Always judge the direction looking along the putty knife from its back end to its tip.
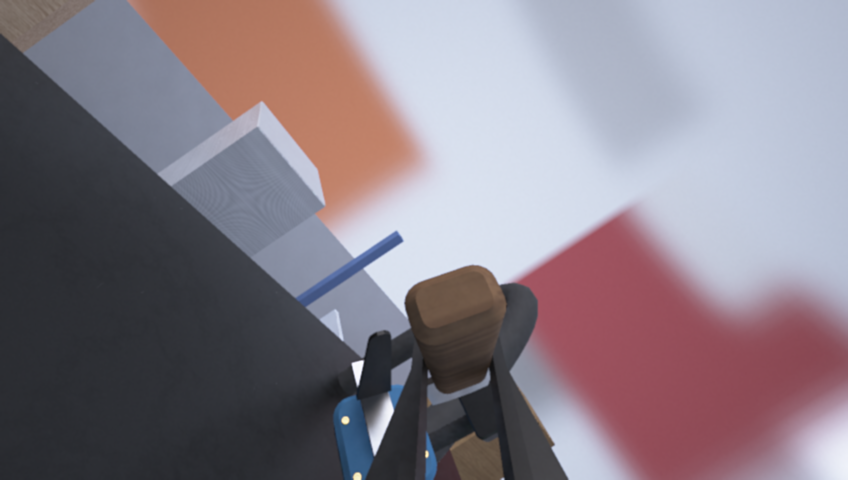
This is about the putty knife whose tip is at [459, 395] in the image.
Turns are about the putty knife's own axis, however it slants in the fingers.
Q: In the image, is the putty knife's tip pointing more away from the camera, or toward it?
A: Away
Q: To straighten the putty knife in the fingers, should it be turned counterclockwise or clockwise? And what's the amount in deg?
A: 17° clockwise
